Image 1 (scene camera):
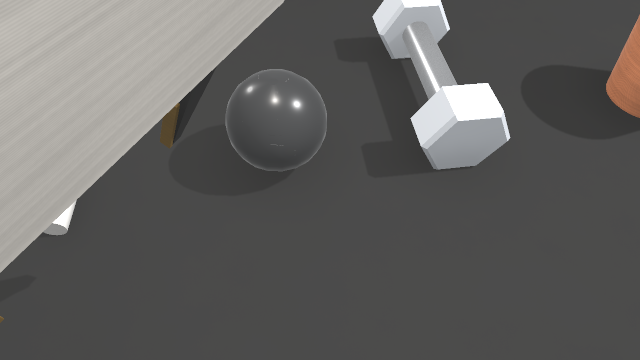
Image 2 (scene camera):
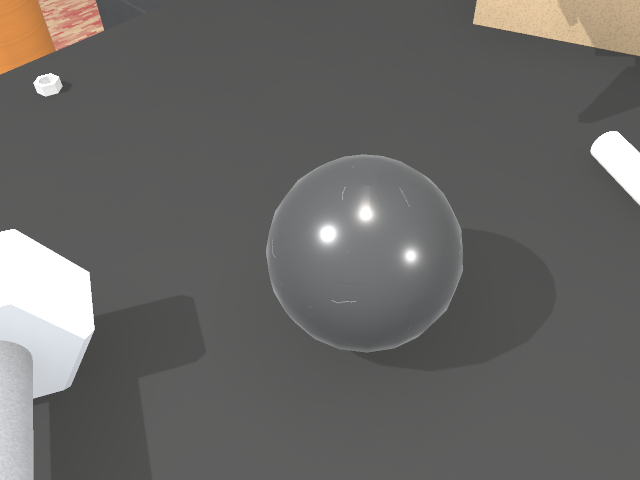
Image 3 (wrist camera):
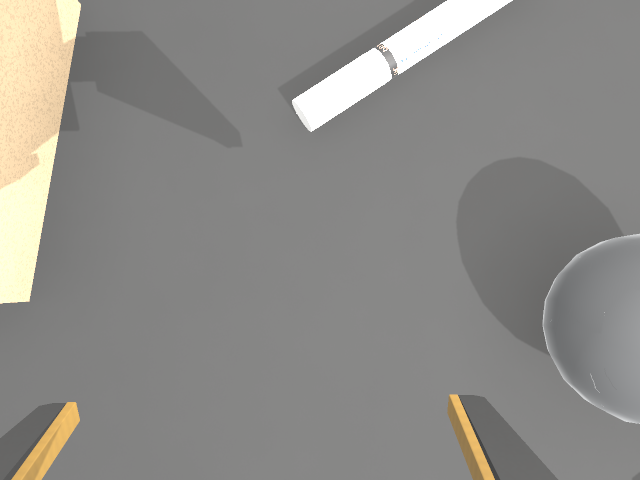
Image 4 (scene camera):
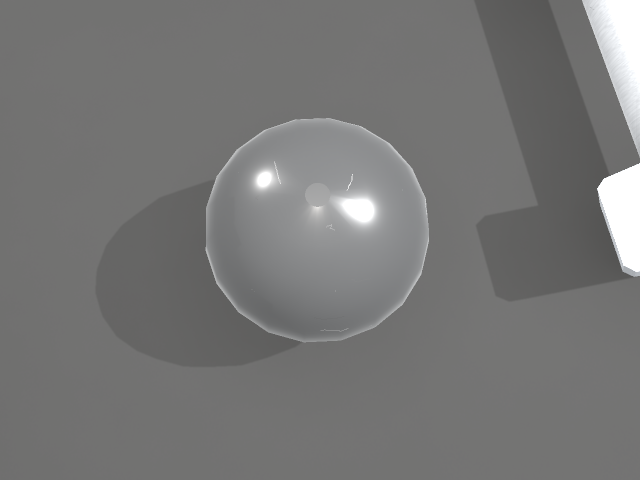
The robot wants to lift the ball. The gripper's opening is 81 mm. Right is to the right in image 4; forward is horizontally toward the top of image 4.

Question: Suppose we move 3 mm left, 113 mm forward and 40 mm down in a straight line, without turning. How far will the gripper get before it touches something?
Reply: All the way
